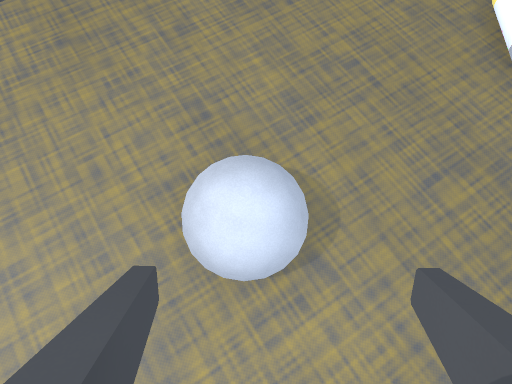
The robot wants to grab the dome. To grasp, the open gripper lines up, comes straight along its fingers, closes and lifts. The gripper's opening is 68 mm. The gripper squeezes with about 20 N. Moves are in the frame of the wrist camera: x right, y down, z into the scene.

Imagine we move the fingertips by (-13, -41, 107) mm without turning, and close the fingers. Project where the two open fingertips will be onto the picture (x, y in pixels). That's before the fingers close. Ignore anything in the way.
(185, 161) and (307, 162)

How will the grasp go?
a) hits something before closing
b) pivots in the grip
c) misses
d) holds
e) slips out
e
